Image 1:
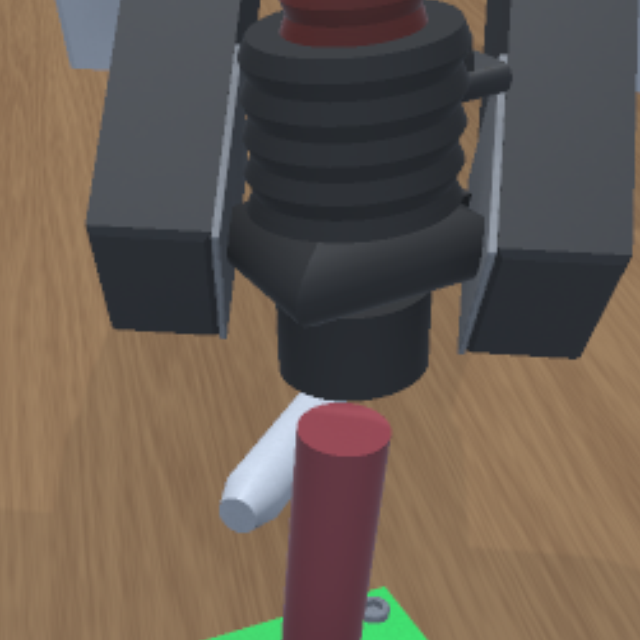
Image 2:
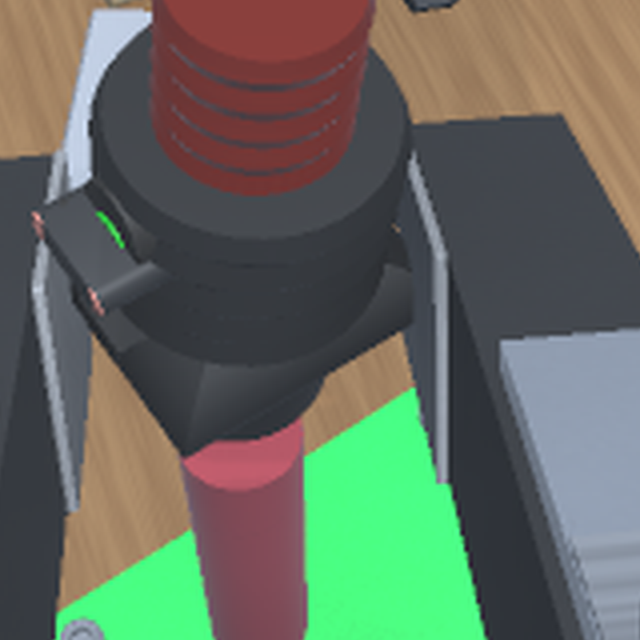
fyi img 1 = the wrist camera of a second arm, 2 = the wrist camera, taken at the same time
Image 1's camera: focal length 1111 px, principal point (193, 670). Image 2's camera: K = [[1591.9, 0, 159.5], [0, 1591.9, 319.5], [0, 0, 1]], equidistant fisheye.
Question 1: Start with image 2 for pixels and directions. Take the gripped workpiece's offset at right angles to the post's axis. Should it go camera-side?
Yes.
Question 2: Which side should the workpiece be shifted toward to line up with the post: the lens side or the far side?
the lens side
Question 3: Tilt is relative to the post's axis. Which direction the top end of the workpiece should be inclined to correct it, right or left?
It should be inclined to the left.
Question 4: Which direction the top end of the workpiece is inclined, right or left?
It is inclined to the right.
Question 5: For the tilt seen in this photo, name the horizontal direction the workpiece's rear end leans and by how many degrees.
Right, 6°
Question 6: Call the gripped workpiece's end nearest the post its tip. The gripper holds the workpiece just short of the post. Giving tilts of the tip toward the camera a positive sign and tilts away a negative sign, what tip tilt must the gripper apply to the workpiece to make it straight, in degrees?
+2°
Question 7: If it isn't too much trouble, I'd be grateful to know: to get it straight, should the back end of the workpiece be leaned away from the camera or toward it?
Away
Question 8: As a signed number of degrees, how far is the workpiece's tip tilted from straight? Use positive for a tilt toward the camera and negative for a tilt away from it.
-2°
